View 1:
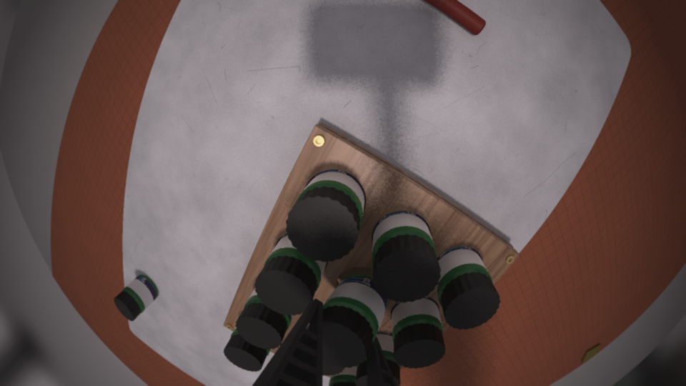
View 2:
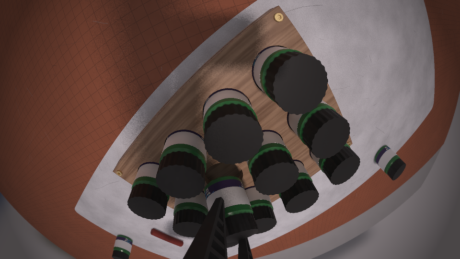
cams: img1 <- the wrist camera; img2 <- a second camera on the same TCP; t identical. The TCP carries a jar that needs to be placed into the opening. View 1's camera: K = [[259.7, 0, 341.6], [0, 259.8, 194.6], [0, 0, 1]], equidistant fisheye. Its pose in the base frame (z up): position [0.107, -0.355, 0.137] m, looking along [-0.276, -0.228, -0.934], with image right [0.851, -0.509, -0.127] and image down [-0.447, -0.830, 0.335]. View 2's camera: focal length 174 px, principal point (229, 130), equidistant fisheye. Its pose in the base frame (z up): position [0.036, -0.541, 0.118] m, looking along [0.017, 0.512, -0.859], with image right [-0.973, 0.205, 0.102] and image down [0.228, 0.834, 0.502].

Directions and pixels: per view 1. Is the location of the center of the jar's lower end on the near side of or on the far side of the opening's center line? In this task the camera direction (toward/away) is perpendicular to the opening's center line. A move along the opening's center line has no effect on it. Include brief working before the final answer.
View 1: leading end at (363, 295), opening at (361, 288)
View 2: leading end at (222, 185), opening at (223, 176)
Let g be the gap along the axis, d the offset away from view 1's camera, and s the offset to the right in view 1
s ≈ 1.4 mm
In view 1 it looks 4.3 mm out along the axis: 0.65 g + 0.76 d - 0.01 s = 4.3
In view 2 it looks 6.5 mm out along the axis: 0.71 g - 0.64 d - 0.29 s = 6.5
Solving: g = 8.4 mm, d = -1.5 mm
=> Near side

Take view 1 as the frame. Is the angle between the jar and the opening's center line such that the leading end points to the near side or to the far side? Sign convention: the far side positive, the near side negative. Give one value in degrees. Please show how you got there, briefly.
Leading end at (363, 295)
30 mm back along its center line: (344, 328)
If it were straight, that would be at (359, 336)
The difference has a component of 4.8 px to the near side
At about 1.3 px/mm, that's 4.8 / 1.3 = 3.7 mm
Its back end leans asin(3.7 / 30) = 7° that way, so its leading end points to the far side
=> 7

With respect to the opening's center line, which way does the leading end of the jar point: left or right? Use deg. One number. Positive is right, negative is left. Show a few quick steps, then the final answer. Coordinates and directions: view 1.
Leading end at (363, 295)
30 mm back along its center line: (344, 328)
If it were straight, that would be at (359, 336)
The difference has a component of 15.0 px left
At about 2.12 px/mm, that's 15.0 / 2.12 = 7.1 mm
Its back end leans asin(7.1 / 30) = 14° that way, so its leading end points right
=> 14
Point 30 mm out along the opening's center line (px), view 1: (357, 325)
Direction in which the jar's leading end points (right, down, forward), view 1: [0.35, -0.19, 0.92]
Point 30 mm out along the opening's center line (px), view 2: (227, 206)
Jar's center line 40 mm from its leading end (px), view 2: (237, 232)
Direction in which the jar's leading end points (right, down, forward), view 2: [-0.27, -0.65, 0.71]
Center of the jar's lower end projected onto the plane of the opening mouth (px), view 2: (221, 177)
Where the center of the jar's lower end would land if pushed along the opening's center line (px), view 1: (363, 286)

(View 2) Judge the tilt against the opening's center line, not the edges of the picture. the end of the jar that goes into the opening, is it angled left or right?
left

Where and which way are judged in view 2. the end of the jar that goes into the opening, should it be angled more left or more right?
right
